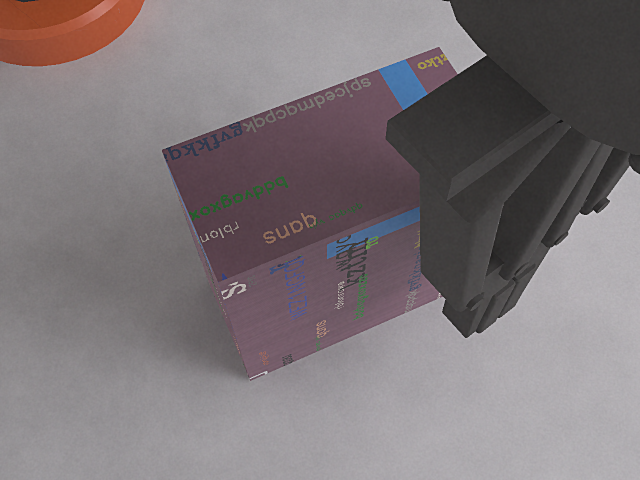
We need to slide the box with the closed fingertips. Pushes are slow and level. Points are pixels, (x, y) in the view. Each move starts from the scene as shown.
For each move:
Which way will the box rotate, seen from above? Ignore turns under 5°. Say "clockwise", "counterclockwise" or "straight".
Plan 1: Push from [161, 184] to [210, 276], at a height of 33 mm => counterclockwise
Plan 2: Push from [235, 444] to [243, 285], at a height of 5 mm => clockwise
